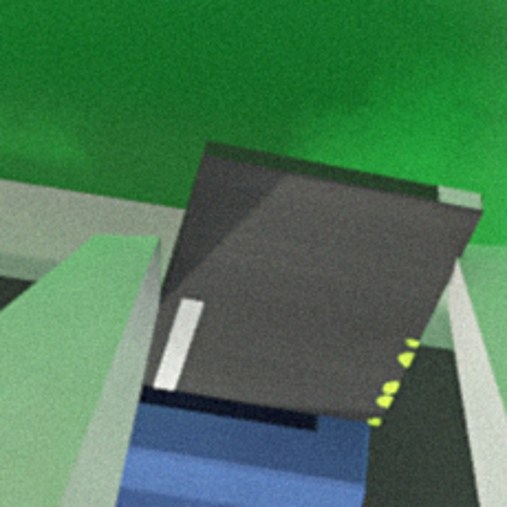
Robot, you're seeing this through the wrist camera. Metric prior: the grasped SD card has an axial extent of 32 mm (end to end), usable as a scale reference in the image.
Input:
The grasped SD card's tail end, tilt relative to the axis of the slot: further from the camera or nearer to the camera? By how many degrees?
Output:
further, 0.8°

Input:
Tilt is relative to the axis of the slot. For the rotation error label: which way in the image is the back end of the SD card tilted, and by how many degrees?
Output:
Right, 7.1°

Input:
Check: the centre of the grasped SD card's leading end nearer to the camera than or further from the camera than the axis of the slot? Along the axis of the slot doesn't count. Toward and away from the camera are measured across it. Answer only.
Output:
nearer

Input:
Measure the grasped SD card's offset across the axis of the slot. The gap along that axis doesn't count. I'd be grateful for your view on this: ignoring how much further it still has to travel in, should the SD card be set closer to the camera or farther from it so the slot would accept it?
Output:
farther

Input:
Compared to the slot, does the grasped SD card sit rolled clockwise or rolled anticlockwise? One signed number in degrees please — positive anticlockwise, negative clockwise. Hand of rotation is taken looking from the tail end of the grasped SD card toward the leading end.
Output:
4.3

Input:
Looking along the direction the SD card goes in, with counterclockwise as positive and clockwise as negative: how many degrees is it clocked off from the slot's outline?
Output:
4.3°
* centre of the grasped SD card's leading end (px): [257, 395]
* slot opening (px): [188, 391]
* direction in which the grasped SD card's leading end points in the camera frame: [-0.25, 0.77, 0.58]
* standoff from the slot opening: 2.9 mm
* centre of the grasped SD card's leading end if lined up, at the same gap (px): [190, 374]
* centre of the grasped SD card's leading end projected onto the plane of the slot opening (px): [254, 412]
